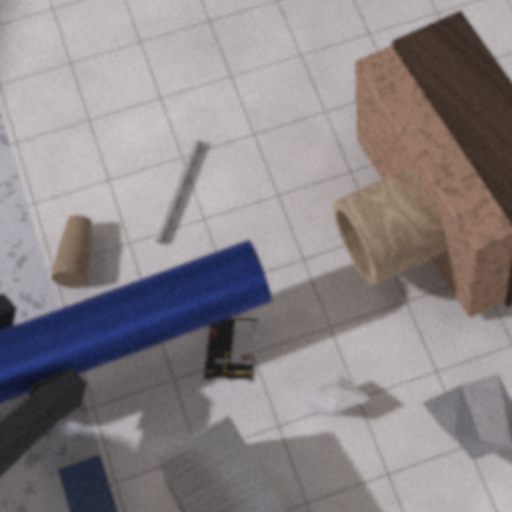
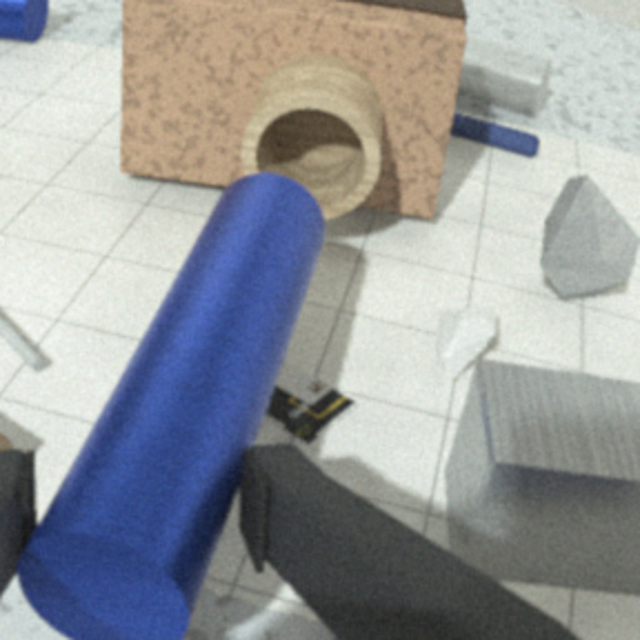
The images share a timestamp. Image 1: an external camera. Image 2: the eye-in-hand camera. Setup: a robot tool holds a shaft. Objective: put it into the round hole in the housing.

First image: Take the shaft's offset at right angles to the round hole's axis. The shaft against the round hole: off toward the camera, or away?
away

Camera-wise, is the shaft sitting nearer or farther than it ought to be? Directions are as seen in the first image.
farther

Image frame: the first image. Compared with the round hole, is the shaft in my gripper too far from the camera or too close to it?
It's too far from the camera.

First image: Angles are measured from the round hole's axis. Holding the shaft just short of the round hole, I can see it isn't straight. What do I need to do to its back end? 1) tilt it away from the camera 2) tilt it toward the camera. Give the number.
2

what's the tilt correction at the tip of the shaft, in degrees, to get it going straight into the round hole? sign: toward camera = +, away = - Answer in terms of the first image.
-1.7°

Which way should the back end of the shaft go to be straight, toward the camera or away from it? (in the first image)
Toward the camera, by 1.7°.

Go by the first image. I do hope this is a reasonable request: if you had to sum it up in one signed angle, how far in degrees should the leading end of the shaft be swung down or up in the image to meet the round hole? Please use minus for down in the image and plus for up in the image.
+4.7°

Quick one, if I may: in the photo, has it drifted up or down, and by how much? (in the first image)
Up, 7 mm

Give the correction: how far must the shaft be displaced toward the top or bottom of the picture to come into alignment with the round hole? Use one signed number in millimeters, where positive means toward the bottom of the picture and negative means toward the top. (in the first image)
+7 mm
